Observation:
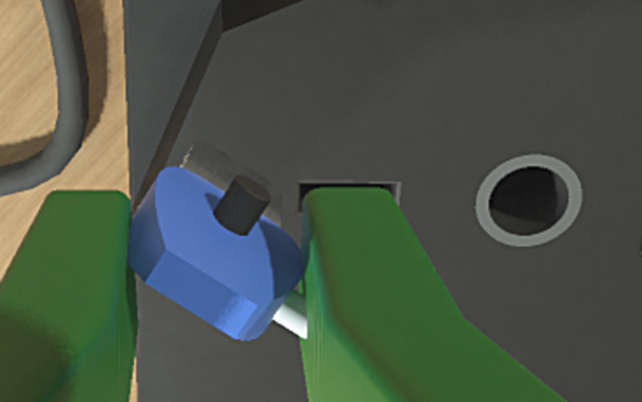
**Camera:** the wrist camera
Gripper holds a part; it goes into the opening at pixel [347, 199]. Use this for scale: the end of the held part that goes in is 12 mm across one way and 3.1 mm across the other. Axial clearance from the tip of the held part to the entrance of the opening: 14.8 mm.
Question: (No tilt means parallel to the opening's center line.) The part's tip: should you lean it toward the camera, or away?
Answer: toward
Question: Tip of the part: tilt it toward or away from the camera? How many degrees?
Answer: Toward, 9°
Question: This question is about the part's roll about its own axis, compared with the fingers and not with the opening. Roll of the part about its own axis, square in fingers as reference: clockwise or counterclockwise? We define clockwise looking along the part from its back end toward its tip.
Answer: Clockwise
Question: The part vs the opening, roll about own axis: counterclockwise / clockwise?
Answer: Clockwise
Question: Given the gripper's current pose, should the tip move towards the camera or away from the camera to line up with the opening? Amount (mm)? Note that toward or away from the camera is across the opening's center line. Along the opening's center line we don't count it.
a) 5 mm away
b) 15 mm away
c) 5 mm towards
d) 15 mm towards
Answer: b
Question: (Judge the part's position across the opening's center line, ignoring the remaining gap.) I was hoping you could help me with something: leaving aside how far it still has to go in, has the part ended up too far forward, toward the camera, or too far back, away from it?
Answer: forward
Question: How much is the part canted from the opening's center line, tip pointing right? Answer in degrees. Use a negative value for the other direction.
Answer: 4
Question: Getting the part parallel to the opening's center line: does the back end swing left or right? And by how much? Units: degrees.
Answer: 4° right
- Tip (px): (234, 167)
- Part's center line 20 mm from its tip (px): (219, 225)
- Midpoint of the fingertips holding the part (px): (216, 267)
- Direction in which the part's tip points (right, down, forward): [0.18, -0.22, 0.96]
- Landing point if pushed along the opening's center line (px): (232, 123)
